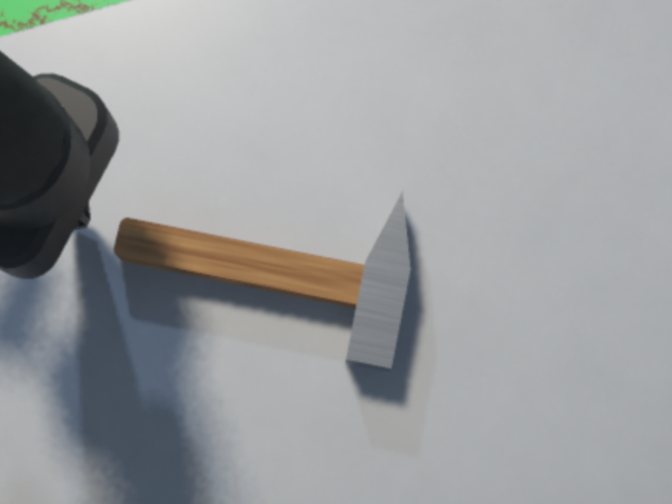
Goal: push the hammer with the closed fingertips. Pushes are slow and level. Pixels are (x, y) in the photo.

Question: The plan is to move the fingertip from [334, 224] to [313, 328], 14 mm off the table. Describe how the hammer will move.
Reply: It slides, and turns counterclockwise by about 50° (seen from above).
